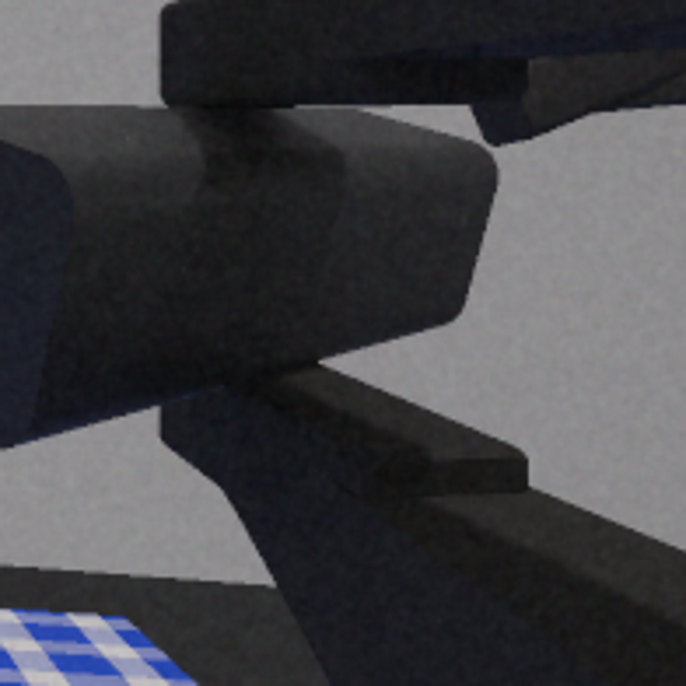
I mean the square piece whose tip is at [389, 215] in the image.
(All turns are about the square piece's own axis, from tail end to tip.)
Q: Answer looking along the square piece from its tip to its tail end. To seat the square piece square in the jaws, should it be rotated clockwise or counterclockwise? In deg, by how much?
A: Clockwise, 15 deg

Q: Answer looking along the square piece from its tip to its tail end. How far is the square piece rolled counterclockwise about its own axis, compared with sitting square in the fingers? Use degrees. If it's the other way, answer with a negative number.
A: 15

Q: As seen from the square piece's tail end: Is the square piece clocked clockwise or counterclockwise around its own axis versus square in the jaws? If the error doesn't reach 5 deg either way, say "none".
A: Clockwise

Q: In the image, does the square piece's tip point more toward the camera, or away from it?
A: Away
